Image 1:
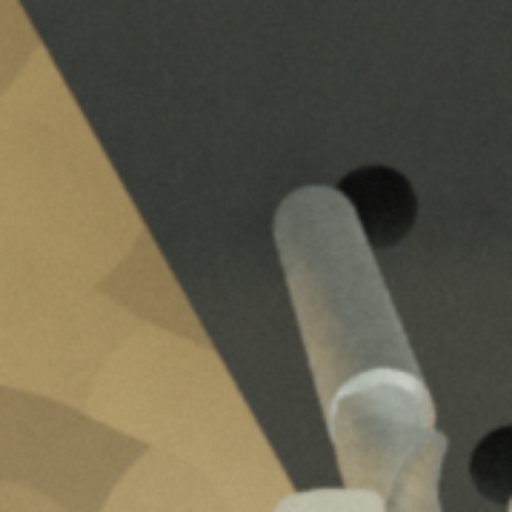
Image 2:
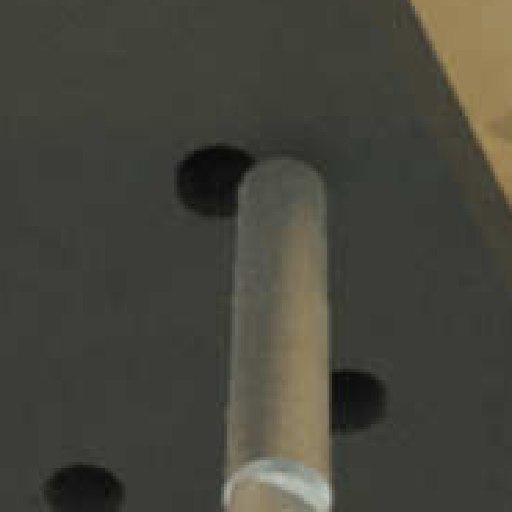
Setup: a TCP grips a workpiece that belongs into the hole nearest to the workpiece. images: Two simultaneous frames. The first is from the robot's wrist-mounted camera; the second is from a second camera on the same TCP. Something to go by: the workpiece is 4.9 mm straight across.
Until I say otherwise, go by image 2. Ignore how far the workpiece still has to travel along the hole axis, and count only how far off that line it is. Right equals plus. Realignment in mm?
-3.6 mm
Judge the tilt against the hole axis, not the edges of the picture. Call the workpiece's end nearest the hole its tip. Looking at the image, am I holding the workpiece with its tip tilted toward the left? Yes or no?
No
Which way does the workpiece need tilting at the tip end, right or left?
Left
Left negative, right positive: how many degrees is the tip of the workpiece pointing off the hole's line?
2.8°
